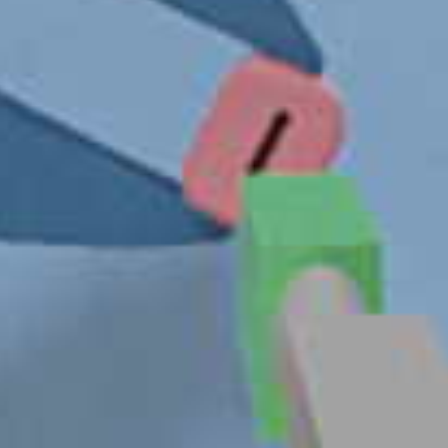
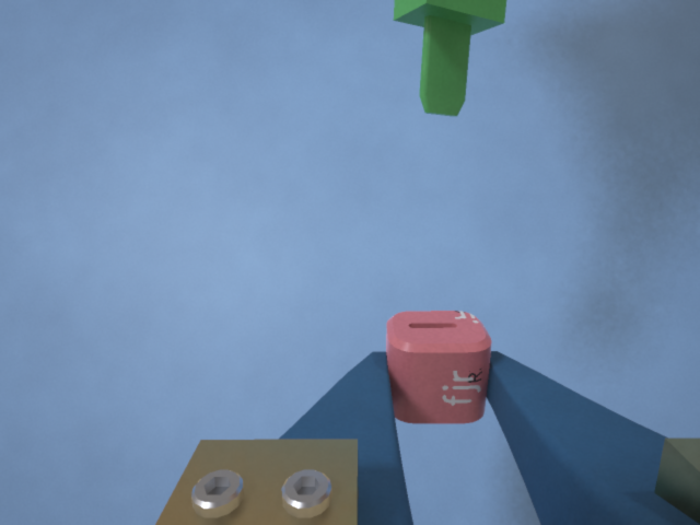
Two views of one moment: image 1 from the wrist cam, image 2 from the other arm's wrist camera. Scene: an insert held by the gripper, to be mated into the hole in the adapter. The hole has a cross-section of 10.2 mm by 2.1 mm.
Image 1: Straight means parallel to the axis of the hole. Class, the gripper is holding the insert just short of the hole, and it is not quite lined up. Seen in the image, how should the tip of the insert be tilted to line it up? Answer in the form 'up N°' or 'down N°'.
down 6.5°
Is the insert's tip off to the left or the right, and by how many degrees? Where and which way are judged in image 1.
The left, 6.0°
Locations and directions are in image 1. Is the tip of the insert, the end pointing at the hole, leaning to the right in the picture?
No
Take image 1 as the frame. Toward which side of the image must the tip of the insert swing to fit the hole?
Right
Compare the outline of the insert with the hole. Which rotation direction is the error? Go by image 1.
Counterclockwise
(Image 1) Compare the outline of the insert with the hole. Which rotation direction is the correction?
Clockwise
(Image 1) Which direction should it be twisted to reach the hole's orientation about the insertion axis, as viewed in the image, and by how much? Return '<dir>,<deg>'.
clockwise,27.6
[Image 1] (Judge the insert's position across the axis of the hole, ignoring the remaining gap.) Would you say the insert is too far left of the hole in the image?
No
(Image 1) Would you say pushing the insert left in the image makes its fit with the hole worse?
No
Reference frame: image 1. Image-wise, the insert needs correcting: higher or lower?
Higher
